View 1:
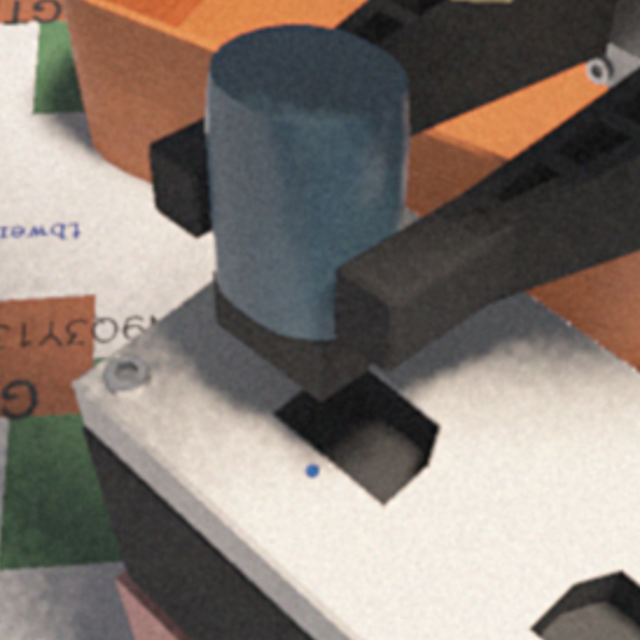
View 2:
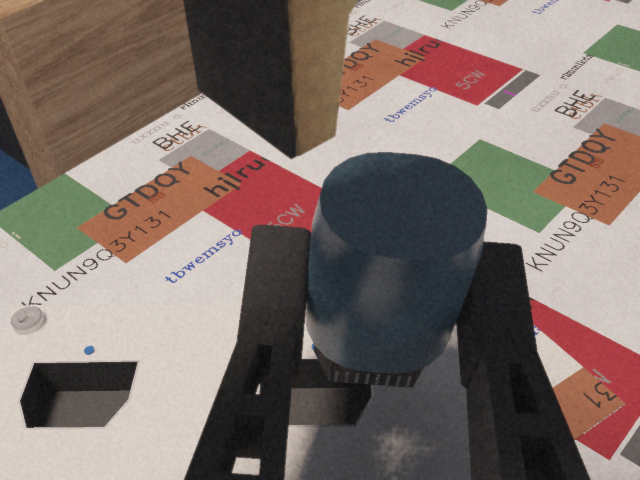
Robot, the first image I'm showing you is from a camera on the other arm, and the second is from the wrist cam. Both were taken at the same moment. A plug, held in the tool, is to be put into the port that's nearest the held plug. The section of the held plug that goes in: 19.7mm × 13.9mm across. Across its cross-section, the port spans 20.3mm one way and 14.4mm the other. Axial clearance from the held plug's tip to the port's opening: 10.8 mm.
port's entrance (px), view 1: (365, 426)
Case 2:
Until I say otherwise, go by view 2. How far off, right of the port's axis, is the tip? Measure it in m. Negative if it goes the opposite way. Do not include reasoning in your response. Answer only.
0.0103
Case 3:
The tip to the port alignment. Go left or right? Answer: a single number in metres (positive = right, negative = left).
-0.0103
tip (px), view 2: (371, 349)
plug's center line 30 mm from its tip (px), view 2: (395, 240)
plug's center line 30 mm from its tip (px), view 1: (307, 136)
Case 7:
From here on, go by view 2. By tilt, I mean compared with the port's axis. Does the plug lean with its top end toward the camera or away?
toward
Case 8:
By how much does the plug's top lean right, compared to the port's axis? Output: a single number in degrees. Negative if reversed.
7
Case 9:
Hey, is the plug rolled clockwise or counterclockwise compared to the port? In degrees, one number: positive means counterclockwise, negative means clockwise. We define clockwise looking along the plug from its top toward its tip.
-1
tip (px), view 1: (306, 337)
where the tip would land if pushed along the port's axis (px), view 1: (307, 385)
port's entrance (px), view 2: (315, 390)
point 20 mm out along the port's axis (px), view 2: (307, 318)
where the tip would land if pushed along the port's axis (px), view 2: (371, 386)
